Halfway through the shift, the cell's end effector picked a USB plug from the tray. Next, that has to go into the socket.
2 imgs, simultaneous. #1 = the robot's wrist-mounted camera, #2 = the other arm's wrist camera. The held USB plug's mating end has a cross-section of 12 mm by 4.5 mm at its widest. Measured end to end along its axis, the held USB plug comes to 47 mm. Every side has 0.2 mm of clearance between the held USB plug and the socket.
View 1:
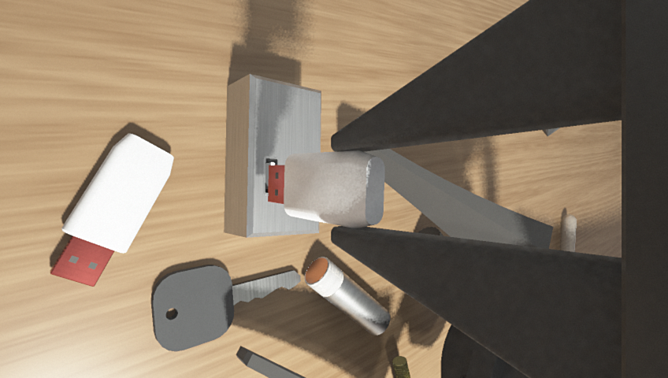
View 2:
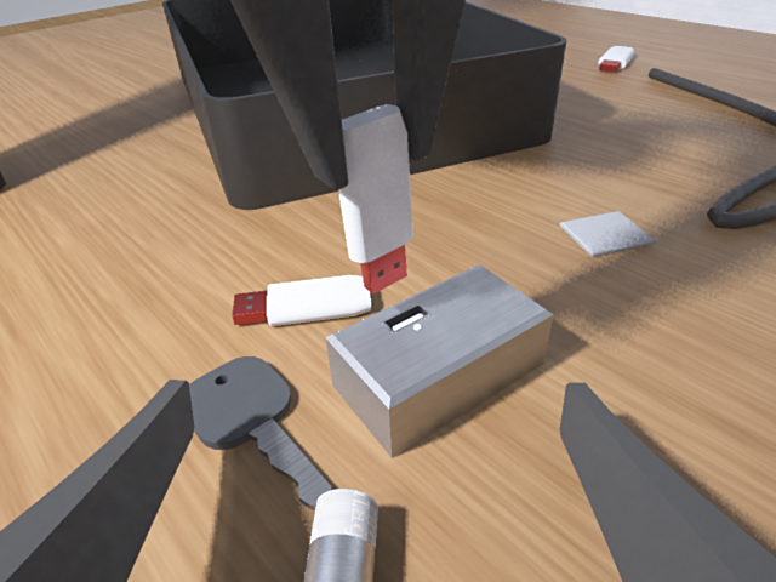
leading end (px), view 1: [274, 183]
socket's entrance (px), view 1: [271, 175]
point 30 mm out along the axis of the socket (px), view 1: [320, 172]
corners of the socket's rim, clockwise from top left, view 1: [265, 158], [277, 159], [277, 193], [265, 192]
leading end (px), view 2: [385, 281]
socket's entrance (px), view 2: [406, 317]
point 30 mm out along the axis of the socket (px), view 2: [404, 227]
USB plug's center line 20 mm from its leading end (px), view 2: [379, 220]
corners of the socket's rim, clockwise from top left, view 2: [383, 321], [418, 304], [428, 313], [393, 331]
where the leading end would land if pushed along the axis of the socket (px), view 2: [387, 312]
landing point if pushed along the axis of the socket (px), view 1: [258, 183]
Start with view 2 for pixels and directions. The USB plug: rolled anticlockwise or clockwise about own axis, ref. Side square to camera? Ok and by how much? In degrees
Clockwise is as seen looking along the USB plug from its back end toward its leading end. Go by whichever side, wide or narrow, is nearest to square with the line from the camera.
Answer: 32 degrees anticlockwise
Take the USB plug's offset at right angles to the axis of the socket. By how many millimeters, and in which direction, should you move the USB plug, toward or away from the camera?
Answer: 2.5 mm toward the camera
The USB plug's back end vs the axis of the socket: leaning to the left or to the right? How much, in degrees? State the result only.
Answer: 2 degrees left
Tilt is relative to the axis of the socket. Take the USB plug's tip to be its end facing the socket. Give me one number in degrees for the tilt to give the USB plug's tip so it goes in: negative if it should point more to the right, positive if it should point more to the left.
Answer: +2°
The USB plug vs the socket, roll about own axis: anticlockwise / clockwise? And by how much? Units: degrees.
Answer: 1 degree anticlockwise
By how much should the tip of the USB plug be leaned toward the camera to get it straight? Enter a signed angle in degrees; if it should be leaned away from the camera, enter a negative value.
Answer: 2°
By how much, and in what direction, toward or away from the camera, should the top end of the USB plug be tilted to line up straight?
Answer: 2° away from the camera
